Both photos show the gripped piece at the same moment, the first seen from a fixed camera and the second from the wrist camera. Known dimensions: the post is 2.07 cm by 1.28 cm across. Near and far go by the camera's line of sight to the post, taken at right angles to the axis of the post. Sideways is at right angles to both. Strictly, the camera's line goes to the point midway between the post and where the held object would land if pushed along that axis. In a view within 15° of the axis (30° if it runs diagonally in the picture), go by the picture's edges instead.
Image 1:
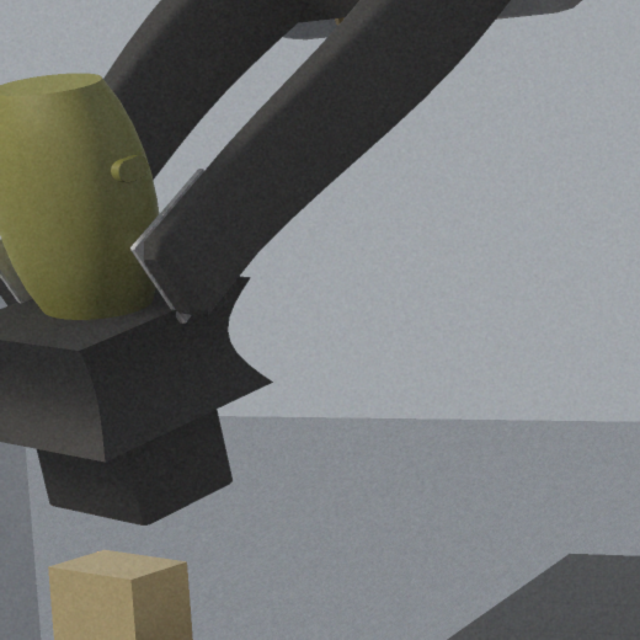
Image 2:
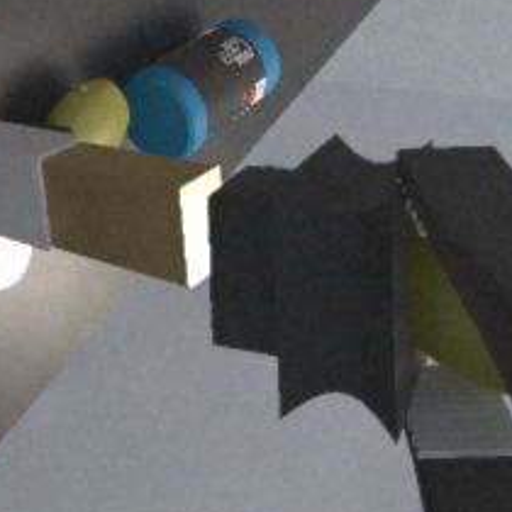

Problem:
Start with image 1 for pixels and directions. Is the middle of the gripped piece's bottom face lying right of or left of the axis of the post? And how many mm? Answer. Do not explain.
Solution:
4.9 mm right
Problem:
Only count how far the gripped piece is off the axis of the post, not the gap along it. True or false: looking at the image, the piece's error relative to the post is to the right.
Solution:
True
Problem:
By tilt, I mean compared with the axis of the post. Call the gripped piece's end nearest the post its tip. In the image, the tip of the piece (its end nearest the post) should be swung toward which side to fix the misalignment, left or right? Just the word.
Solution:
left
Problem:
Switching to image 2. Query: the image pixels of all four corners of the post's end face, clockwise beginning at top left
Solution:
(180, 189), (218, 166), (226, 259), (189, 288)
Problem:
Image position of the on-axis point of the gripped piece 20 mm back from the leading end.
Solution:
(333, 264)
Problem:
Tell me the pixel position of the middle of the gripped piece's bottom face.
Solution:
(231, 250)
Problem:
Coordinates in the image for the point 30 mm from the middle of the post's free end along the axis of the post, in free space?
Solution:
(337, 258)
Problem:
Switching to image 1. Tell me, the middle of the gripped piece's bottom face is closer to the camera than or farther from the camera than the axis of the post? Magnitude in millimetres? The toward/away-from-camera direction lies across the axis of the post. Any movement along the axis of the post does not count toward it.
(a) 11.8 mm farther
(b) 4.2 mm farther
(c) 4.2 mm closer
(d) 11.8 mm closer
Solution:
b
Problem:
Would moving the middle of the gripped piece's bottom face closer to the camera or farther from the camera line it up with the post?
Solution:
Closer
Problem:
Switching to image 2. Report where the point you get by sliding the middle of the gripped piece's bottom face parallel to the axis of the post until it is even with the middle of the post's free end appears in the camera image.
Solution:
(185, 239)
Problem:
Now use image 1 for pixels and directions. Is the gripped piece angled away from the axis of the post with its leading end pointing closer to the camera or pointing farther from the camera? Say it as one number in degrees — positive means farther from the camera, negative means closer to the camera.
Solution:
+7
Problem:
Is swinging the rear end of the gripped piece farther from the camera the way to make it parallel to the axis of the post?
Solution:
Yes
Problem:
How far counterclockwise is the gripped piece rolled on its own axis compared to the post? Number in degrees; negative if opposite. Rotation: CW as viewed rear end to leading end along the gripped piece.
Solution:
-6
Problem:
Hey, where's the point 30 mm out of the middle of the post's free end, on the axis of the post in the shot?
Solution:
(104, 391)
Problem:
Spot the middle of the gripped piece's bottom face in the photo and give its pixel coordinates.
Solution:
(141, 493)
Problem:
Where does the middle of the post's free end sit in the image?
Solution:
(117, 564)
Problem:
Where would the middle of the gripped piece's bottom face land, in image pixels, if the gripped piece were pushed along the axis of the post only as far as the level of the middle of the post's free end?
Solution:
(145, 555)
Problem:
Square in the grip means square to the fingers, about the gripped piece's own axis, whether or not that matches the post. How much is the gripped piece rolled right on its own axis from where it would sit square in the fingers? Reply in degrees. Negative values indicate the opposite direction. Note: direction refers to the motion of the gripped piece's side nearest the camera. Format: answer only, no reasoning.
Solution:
-6
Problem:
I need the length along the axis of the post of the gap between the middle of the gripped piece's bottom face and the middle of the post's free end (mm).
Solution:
10.9
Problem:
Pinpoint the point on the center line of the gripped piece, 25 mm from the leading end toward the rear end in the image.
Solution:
(109, 358)
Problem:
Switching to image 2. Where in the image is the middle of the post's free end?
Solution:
(204, 226)
